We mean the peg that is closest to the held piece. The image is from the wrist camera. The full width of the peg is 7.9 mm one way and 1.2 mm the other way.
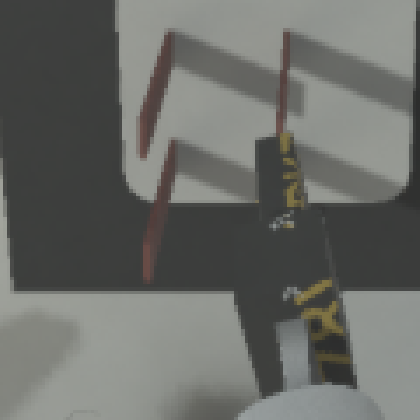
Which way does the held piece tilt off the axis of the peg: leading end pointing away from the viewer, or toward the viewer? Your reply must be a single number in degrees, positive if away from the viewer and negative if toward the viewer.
0
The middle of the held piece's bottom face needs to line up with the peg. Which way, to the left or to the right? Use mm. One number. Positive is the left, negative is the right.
0.6
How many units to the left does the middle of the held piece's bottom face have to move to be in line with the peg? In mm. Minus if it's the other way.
0.6
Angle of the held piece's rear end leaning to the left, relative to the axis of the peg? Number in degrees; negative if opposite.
-6
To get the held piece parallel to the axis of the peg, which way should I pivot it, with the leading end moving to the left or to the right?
Right
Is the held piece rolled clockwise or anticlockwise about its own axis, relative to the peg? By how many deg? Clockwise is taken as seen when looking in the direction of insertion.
12° anticlockwise
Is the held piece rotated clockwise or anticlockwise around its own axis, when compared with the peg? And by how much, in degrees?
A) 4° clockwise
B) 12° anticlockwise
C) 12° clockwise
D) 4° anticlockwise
B
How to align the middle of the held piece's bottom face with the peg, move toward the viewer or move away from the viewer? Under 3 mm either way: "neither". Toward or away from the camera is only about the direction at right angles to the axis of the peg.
Away
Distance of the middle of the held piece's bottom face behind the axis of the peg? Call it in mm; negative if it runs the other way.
-4.8
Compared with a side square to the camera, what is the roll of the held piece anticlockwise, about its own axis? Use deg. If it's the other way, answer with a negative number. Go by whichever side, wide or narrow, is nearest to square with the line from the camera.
7
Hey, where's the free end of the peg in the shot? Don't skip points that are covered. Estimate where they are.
(279, 140)
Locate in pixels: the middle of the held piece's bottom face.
(281, 167)
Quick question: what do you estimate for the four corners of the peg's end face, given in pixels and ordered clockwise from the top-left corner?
(276, 120), (283, 120), (283, 160), (276, 160)
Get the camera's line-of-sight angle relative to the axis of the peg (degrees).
33
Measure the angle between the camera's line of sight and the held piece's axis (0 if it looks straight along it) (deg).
35
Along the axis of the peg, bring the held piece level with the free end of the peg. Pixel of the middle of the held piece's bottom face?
(285, 116)
